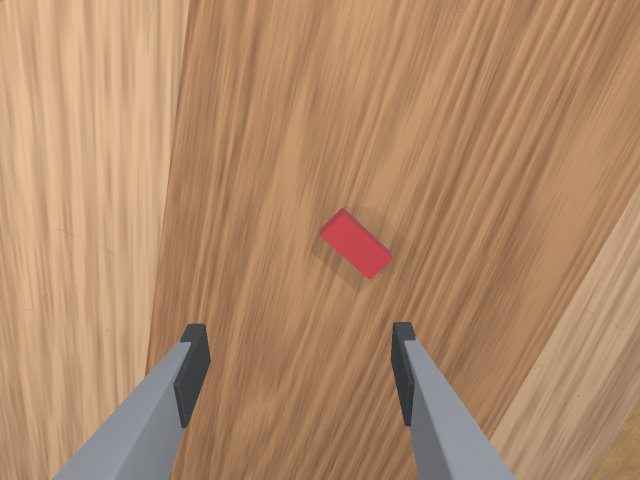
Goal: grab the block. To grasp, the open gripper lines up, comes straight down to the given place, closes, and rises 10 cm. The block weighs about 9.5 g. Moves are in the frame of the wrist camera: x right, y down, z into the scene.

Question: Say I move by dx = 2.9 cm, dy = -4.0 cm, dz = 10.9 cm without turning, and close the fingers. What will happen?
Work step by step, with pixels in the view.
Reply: Open fingertips: (299, 237) and (409, 236)
Their height above the table: 0.8 cm
Way in: clear.
The fingers overlap it by 0.3 cm from their tips.
Width at the pads: 3.9 cm
Once gripped, the pads press on it head-on.
Weight: about 9.5 g
Center of mass: (356, 244), 0.8 cm horizontally from the middle of where it's gripped
The pads can hold that.
Answer: It's held firmly, and lifts cleanly.
